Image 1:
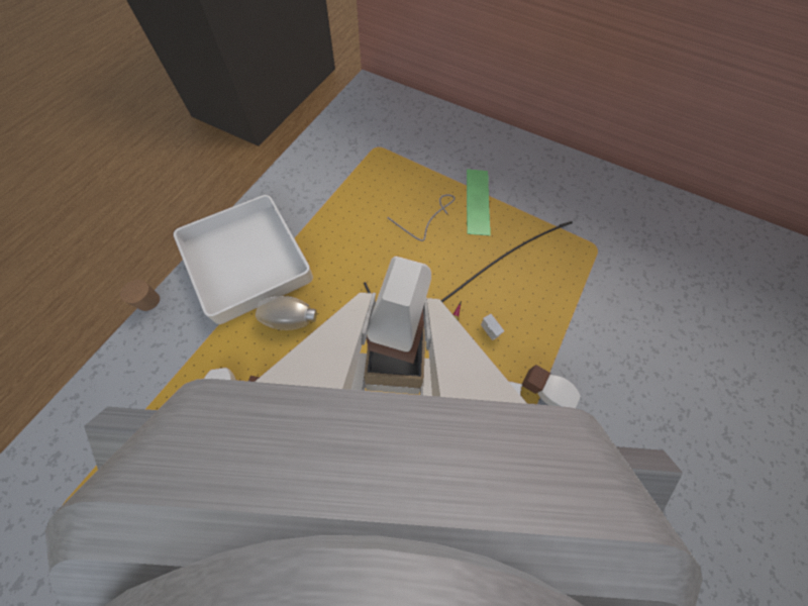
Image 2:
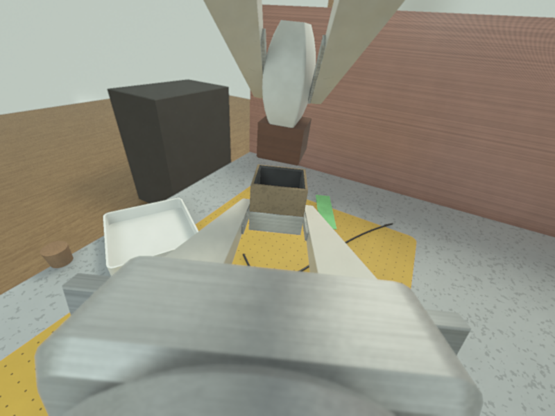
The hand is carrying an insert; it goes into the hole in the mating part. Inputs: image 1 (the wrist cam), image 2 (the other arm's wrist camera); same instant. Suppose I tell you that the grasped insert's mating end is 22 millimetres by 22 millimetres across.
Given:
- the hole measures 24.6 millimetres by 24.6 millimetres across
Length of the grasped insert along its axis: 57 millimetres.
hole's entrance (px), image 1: [396, 349]
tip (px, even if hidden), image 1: [397, 335]
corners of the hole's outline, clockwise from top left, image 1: [374, 325], [421, 328], [419, 374], [369, 370]
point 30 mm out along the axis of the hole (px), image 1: [398, 323]
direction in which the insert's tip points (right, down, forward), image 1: [-0.05, 0.41, 0.91]
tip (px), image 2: [282, 154]
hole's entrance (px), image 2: [280, 176]
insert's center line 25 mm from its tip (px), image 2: [287, 105]
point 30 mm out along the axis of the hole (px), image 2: [286, 119]
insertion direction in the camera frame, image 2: [-0.09, 0.85, 0.51]
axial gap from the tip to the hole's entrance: 11.9 mm
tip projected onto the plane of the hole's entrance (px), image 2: [280, 174]
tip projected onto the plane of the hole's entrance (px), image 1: [396, 345]
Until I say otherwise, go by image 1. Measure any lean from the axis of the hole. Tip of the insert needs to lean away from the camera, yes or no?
No
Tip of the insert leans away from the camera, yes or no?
Yes
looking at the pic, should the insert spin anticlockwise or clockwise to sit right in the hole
anticlockwise
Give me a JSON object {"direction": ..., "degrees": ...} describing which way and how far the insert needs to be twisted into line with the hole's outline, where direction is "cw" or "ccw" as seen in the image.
{"direction": "ccw", "degrees": 12}
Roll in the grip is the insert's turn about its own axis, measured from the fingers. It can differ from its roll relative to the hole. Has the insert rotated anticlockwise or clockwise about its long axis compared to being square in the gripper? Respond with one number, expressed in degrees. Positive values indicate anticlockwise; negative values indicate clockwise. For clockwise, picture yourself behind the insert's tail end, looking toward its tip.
-12
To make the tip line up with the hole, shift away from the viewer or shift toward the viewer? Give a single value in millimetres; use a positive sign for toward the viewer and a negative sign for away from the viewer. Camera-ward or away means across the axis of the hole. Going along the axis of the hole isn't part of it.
2.0
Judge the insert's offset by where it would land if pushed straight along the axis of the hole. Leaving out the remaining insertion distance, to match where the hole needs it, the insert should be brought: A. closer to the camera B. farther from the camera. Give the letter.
A
